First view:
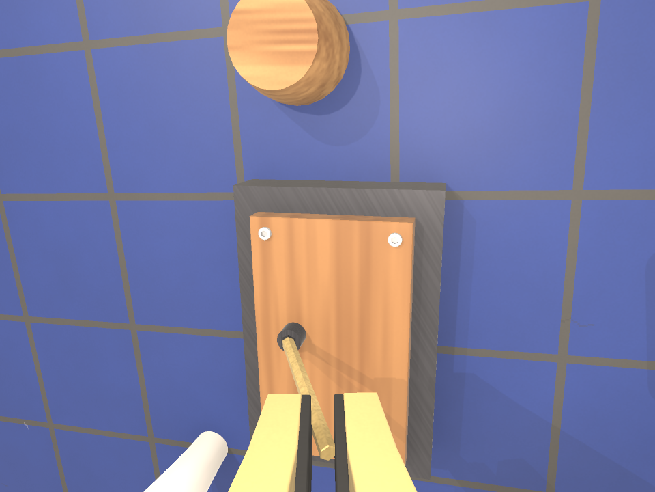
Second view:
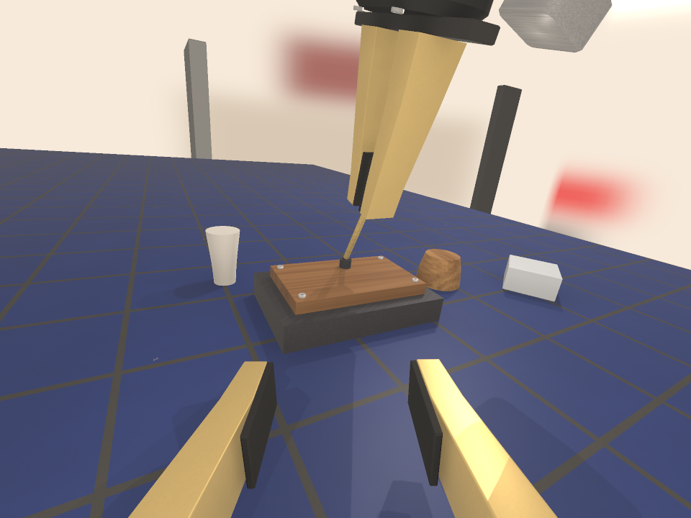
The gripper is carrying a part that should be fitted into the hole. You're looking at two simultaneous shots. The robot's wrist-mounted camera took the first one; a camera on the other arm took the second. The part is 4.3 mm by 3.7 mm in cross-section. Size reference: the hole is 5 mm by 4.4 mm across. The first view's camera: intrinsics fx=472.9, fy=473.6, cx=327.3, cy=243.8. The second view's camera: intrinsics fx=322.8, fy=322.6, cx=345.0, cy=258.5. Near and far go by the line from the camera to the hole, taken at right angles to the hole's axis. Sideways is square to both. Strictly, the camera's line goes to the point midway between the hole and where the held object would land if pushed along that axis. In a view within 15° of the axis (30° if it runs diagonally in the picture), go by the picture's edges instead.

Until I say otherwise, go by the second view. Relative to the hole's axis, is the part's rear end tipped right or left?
right
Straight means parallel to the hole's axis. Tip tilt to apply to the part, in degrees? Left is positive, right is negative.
-12.5°
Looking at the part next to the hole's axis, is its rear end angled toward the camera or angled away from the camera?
toward
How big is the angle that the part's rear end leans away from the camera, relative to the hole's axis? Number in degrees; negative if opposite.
-25.8
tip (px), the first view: [288, 342]
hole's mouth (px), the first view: [288, 341]
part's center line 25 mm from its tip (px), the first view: [302, 382]
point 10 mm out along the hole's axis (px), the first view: [278, 355]
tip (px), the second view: [346, 257]
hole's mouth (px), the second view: [345, 258]
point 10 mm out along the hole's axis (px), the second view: [347, 245]
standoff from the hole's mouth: 0.9 mm
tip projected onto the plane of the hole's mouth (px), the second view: [345, 258]
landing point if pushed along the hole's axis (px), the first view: [288, 341]
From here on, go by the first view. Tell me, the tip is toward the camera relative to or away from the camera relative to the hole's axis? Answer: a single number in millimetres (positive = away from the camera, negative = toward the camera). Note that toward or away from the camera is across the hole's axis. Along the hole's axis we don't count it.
-0.1
